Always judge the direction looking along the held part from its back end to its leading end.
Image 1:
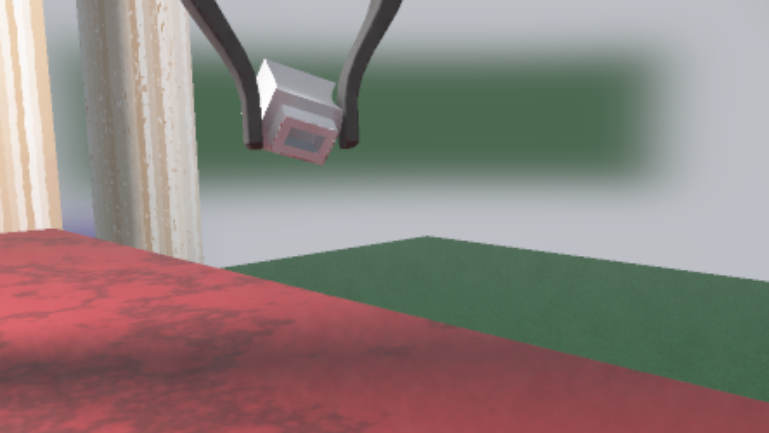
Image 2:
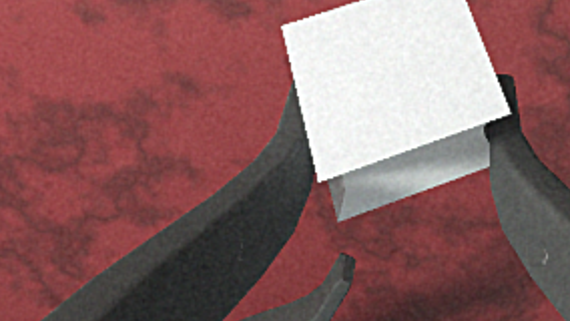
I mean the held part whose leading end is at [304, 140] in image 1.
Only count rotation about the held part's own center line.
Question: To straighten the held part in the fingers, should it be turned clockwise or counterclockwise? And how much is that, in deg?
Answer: Clockwise, 19 degrees

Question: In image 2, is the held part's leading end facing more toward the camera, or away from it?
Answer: Away
